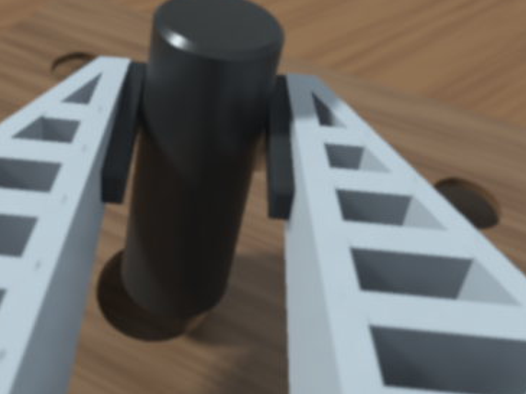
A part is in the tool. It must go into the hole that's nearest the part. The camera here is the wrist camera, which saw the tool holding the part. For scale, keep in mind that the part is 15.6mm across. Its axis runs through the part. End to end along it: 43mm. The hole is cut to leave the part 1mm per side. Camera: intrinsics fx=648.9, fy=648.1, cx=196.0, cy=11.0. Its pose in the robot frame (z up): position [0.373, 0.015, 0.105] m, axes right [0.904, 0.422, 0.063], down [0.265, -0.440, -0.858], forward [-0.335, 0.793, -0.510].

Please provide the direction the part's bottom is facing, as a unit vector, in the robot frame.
[-0.04, -0.09, -1.00]
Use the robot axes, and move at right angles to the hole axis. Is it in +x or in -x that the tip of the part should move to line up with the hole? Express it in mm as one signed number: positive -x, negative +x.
3.2
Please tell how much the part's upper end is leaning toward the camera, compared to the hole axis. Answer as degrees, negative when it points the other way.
-3
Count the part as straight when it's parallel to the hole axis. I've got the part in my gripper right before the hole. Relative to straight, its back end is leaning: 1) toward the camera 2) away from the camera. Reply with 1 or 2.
2
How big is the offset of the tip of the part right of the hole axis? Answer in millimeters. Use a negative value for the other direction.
2.8
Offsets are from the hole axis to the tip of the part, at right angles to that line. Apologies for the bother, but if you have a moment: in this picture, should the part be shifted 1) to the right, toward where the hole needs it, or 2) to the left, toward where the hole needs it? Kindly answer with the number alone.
2
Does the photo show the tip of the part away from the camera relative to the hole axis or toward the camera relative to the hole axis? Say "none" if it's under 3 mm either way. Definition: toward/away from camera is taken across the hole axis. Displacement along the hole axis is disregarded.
none
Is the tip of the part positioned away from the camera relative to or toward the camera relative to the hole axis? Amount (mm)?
1.5 mm toward
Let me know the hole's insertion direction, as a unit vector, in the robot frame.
[0.00, 0.00, -1.00]
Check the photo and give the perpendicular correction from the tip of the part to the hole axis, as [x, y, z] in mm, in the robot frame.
[-3.2, 0.2, 0.0]
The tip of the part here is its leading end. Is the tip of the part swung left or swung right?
It's swung left.
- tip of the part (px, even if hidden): (174, 275)
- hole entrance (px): (154, 287)
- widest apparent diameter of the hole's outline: 116 px
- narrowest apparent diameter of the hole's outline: 101 px
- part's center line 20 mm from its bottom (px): (193, 169)
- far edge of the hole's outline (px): (157, 240)
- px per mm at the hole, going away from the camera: 5.8
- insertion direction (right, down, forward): [-0.06, 0.86, 0.51]
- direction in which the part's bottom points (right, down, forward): [-0.14, 0.88, 0.45]
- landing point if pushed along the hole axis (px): (172, 296)
